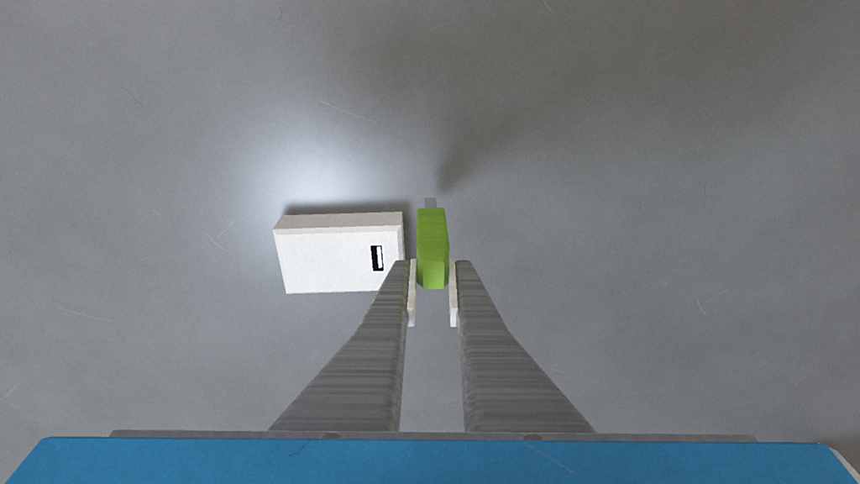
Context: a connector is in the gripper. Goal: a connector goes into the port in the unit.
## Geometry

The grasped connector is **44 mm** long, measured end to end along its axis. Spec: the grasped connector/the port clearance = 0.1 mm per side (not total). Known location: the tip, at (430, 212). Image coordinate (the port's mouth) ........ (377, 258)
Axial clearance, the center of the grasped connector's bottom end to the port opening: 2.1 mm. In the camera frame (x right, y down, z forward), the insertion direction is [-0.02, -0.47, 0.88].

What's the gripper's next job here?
Move the connector 19 mm left and 23 mm farther from the camera. Then guide it straight in.
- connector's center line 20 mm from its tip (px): (431, 236)
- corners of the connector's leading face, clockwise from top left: (424, 197), (436, 197), (435, 226), (424, 226)
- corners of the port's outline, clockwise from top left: (369, 245), (382, 244), (384, 271), (372, 271)
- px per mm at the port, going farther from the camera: 2.1
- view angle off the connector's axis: 24.3 degrees
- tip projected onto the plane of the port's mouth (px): (429, 210)
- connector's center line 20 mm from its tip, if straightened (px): (431, 236)
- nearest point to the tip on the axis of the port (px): (376, 260)
